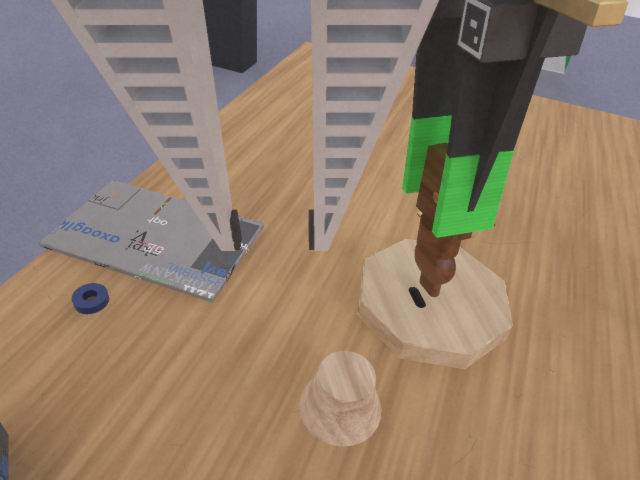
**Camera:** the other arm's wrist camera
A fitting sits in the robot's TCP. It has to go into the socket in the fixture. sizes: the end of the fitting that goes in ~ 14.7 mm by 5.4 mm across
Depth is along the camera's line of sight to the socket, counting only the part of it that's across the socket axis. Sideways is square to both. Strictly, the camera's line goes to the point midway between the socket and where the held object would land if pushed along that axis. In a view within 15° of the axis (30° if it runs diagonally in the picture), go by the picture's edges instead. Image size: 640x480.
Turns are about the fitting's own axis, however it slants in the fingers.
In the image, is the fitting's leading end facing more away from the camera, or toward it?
Away
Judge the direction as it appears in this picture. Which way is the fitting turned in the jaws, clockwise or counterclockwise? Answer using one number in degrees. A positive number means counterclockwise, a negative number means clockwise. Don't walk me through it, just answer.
8
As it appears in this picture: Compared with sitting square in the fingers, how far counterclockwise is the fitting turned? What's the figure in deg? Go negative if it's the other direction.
8
